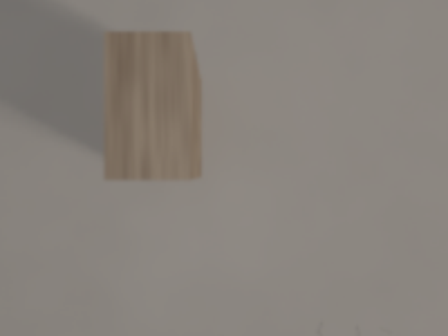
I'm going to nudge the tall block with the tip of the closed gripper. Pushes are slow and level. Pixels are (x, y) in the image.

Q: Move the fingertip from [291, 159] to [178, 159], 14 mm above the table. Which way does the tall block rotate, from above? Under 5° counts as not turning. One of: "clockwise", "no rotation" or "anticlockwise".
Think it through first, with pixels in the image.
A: In the image, it goes mostly left.
The center of mass is at [162, 119]. Projected to the push's height, it's at [169, 125].
The push's line passes below the center of mass.
Pushing left, below the center of mass, turns it clockwise.
Answer: clockwise
